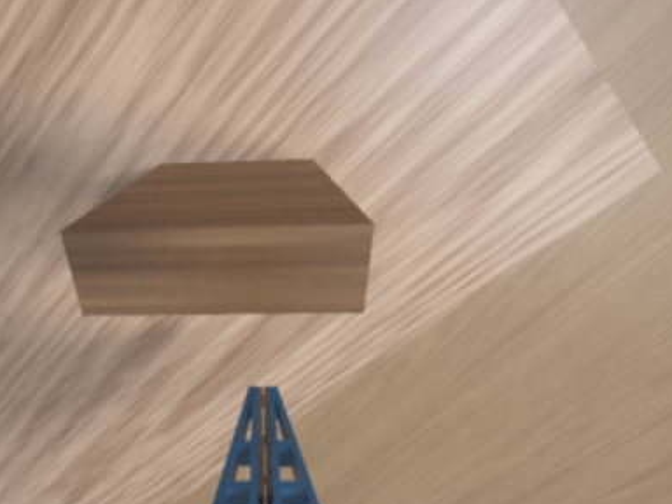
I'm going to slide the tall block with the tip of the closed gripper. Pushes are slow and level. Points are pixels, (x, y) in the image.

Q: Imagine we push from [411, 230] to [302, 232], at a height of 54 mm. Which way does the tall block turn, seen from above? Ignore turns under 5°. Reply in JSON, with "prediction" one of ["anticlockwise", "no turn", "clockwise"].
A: {"prediction": "no turn"}
